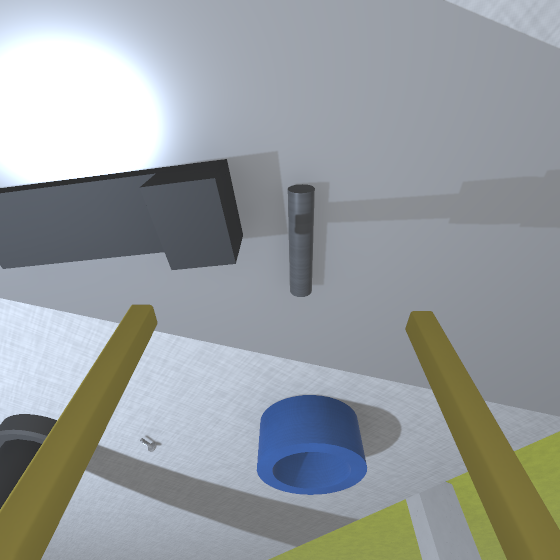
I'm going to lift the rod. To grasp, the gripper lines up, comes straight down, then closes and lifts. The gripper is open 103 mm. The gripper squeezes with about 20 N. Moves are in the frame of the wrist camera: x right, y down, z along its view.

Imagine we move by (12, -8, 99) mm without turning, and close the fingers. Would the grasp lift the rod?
Yes

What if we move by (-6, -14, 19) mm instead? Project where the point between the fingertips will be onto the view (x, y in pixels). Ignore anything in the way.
(267, 282)

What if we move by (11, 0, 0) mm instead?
(307, 316)

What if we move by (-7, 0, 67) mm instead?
(269, 304)

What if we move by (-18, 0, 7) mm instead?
(240, 315)

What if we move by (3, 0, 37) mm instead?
(287, 308)

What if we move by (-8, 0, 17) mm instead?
(262, 312)

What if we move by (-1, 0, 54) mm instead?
(279, 305)

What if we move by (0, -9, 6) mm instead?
(281, 295)
